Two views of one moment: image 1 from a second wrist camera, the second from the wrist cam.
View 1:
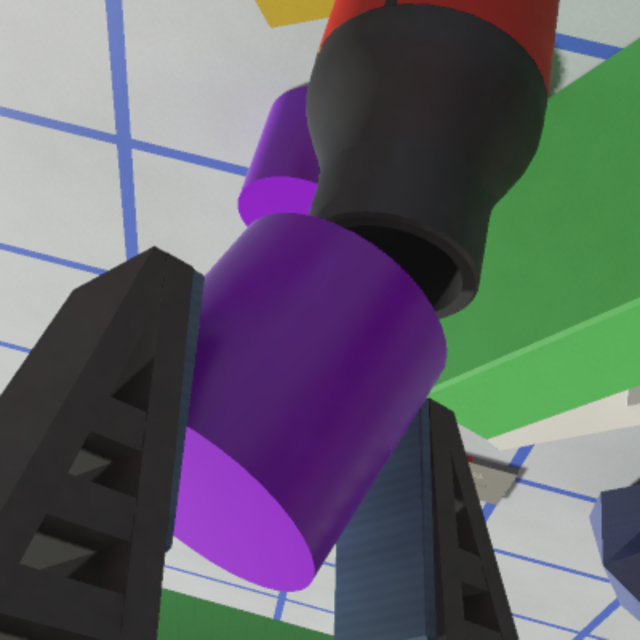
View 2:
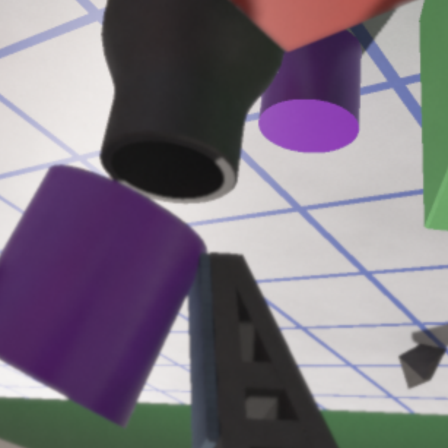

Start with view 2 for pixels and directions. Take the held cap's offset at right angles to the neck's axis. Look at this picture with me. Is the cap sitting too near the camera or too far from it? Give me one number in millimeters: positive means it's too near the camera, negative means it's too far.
-1 mm
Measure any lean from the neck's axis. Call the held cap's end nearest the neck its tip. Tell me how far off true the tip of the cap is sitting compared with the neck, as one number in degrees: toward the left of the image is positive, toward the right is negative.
-15°
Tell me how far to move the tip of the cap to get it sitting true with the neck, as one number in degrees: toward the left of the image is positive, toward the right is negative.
15°
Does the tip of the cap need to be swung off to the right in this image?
No.
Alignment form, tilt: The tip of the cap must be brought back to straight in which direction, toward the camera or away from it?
The tip must be brought back 11° away from the camera.
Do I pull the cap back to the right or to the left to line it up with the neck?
right
